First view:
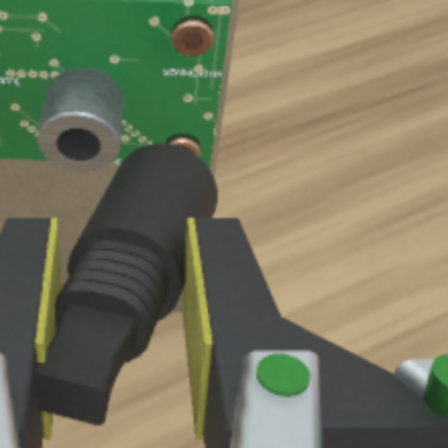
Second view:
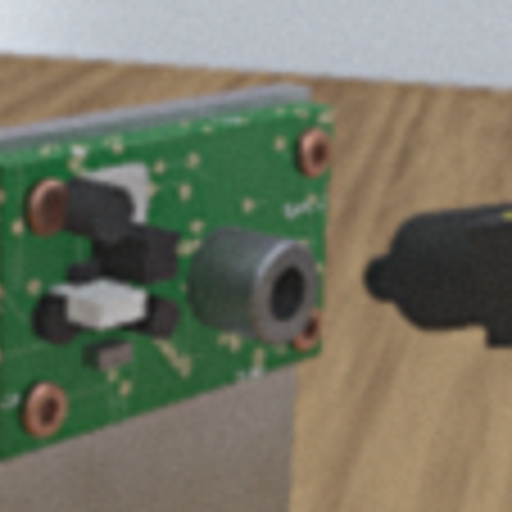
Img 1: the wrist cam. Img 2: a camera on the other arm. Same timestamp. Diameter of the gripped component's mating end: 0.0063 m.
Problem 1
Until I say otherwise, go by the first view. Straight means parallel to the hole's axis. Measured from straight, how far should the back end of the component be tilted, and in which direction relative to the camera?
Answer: 18.2°, away from the camera
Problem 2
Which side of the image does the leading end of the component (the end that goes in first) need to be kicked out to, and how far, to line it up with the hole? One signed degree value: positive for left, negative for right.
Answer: 13.1°
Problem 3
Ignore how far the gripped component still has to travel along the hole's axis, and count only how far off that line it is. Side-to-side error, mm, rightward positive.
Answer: 16 mm
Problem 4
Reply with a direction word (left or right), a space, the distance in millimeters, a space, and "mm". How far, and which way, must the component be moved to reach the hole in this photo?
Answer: left 16 mm
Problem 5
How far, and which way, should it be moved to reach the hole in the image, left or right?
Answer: 16 mm left
